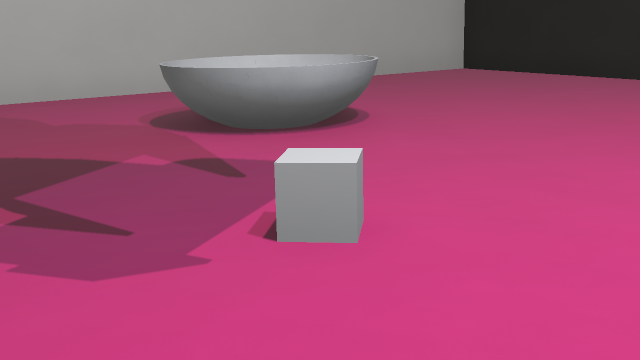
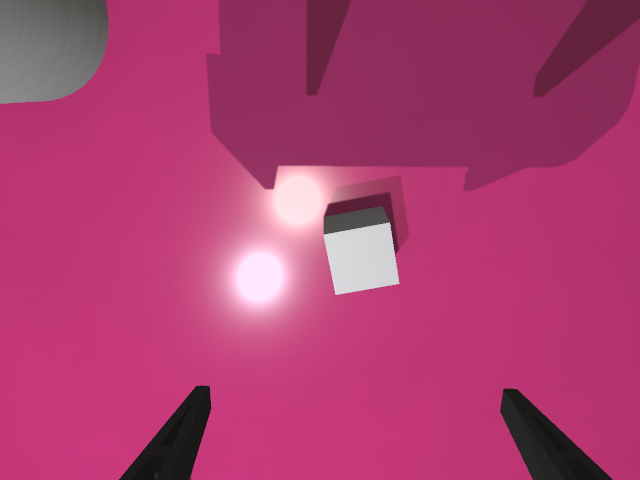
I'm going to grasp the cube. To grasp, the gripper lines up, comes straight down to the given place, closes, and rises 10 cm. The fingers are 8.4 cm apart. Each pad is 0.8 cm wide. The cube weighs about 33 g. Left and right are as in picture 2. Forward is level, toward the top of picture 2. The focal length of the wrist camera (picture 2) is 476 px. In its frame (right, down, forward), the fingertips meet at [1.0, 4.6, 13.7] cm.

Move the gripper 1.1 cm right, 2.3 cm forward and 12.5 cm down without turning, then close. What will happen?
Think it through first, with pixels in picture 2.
Open fingertips: [281, 211] and [442, 212]
Their height above the table: 1.7 cm
Way in: clear.
The fingers overlap it by 1.7 cm from their tips.
They only catch its edge, so the first finger pushes it aside.
Answer: A finger catches its edge, and pushes it aside.

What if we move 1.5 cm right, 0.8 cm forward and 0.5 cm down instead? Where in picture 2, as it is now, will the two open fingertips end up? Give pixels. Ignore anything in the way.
[263, 364] and [549, 367]

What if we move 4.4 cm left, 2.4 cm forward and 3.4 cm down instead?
[100, 274] and [345, 276]

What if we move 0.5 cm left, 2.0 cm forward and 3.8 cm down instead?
[215, 282] and [454, 284]

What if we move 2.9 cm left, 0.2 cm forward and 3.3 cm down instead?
[149, 333] and [387, 336]
